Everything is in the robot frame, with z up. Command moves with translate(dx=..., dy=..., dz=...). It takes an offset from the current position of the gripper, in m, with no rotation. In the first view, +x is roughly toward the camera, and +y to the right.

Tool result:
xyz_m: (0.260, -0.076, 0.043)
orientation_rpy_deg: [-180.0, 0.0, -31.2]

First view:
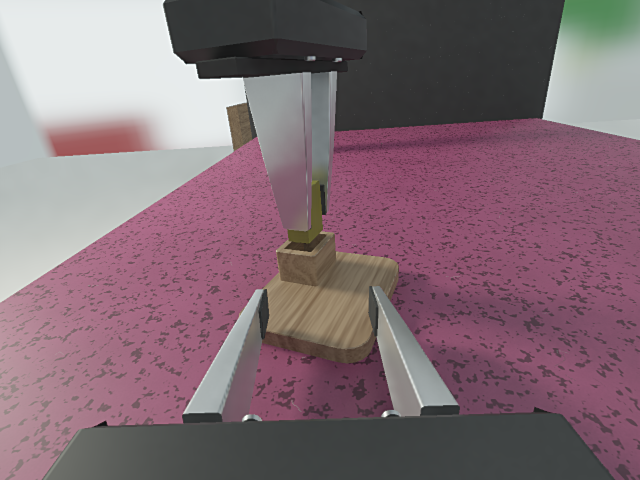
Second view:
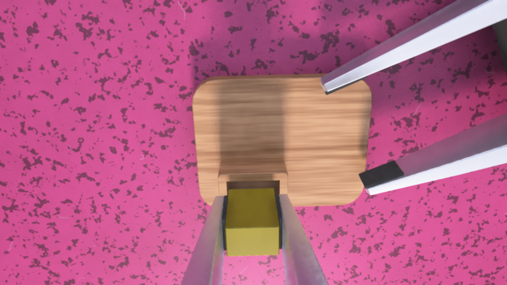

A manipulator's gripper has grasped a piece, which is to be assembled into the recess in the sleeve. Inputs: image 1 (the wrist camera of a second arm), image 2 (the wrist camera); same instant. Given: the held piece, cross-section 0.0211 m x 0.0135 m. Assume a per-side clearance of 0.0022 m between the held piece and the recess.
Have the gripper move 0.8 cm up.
translate(dx=0.000, dy=0.000, dz=0.008)

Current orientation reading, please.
[-180.0, 0.0, -31.2]
